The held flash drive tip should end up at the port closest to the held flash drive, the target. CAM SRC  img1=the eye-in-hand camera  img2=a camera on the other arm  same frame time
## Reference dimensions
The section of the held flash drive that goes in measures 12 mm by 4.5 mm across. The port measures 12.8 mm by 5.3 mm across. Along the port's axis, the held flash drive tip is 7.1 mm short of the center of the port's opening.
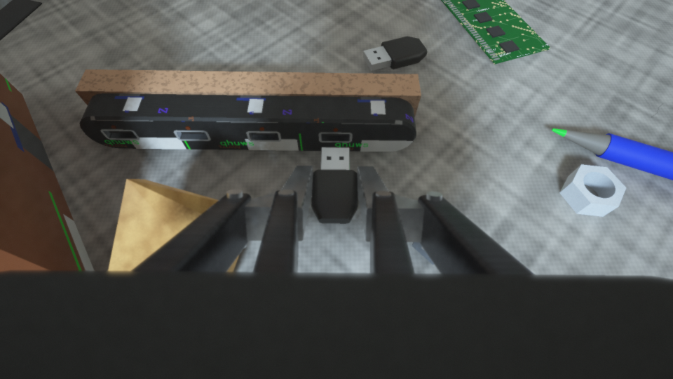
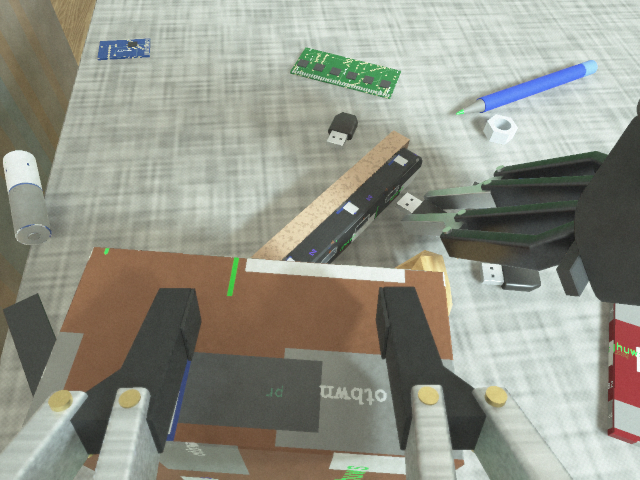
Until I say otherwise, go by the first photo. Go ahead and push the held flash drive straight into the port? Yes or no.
Yes. It's lined up and straight, so push it straight in.
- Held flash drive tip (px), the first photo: (335, 150)
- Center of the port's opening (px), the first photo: (335, 137)
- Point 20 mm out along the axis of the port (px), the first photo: (335, 175)
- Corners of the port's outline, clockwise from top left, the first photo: (320, 133), (350, 133), (349, 141), (321, 140)
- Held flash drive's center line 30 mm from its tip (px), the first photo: (334, 212)
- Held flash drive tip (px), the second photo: (401, 199)
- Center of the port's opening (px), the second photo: (392, 194)
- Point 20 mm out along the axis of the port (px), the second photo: (418, 210)
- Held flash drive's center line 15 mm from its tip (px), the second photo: (421, 212)
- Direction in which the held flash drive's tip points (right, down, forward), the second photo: [-0.77, -0.54, 0.34]
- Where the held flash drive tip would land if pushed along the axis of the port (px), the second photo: (392, 193)
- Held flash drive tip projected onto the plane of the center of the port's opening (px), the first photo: (335, 137)
